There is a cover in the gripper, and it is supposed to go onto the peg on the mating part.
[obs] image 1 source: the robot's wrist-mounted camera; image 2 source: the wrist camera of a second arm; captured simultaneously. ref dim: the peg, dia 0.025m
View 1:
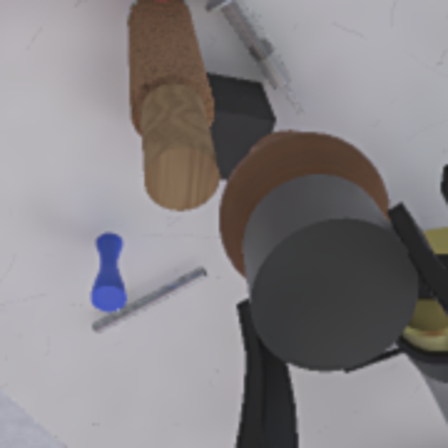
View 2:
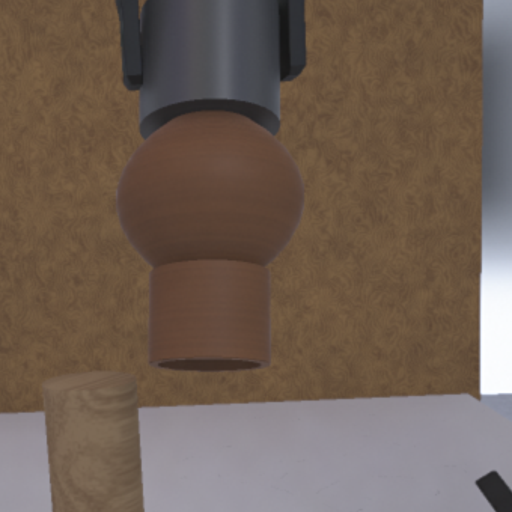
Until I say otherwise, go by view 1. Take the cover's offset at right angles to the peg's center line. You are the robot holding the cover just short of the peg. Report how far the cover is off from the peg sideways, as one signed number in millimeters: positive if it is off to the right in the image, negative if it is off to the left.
+33.9 mm
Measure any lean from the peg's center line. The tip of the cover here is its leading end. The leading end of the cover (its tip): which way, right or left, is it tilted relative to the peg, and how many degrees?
Right, 1.7°
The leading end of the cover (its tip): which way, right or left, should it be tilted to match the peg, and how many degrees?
Left, 1.7°
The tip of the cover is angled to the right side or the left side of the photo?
It is angled to the right side.
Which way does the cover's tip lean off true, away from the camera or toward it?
Away
